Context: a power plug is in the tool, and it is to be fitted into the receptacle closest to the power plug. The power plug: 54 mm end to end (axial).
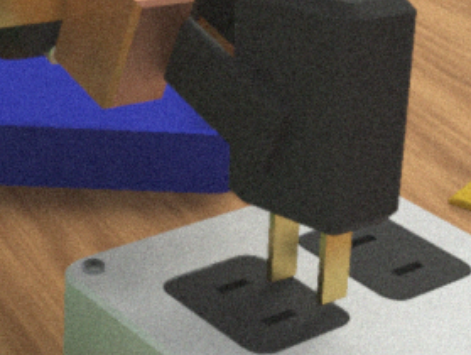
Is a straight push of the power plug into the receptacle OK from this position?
No. Swing the power plug's top 3° to the right and 8° nearer to the camera, pivoting on its tip. Twist it 2° clockwise, as seen from its top. Move the power plug 8.6 mm to the left and 4.1 mm nearer to the camera. Then push it straight in.

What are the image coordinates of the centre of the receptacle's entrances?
(255, 301)

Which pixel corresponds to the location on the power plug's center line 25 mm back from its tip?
(314, 156)

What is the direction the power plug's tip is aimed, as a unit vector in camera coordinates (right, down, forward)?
[-0.04, 0.92, 0.39]

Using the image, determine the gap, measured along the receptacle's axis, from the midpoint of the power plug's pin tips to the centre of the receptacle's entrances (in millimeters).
1.2 mm

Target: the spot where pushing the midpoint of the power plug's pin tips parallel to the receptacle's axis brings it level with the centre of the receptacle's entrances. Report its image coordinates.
(305, 295)

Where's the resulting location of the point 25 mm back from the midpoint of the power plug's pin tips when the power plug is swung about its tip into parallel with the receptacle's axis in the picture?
(321, 163)

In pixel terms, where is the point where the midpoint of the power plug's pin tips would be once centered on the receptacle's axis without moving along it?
(256, 295)
